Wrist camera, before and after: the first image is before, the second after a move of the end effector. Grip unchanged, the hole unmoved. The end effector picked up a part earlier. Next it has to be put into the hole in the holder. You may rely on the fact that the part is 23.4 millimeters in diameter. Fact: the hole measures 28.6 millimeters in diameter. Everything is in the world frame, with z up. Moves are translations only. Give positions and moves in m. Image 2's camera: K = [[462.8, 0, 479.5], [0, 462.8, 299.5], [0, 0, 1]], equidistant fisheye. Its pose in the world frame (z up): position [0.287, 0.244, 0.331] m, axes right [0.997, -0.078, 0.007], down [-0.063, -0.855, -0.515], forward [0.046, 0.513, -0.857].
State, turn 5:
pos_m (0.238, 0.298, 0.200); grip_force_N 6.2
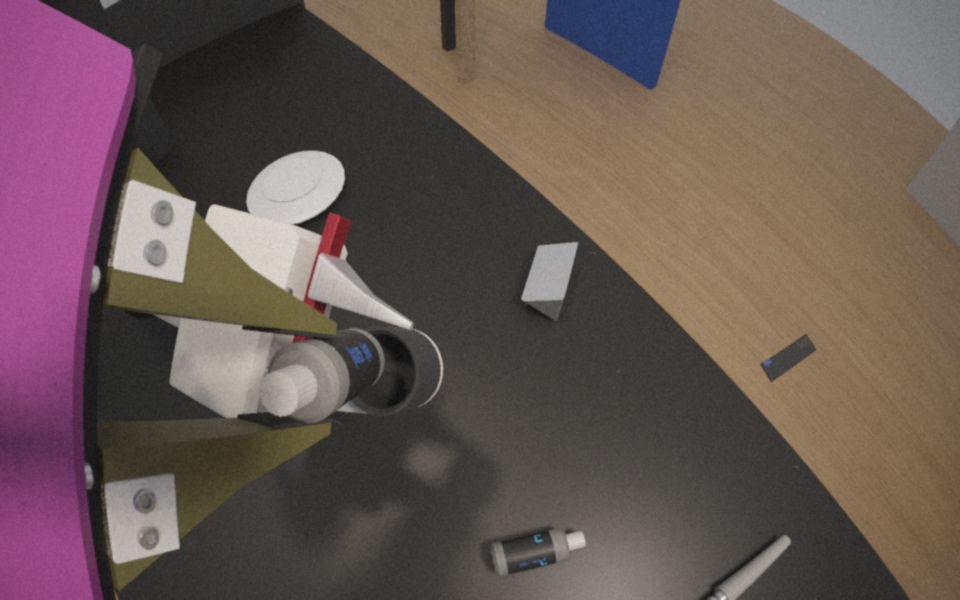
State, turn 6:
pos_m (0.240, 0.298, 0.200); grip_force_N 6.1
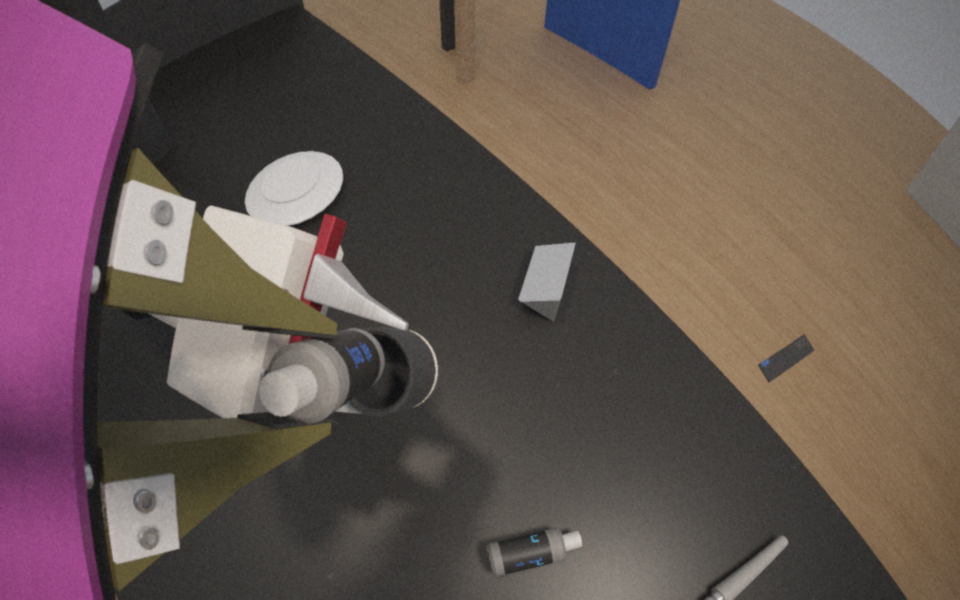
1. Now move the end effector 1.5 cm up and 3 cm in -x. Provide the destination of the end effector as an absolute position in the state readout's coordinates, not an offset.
(0.210, 0.298, 0.215)
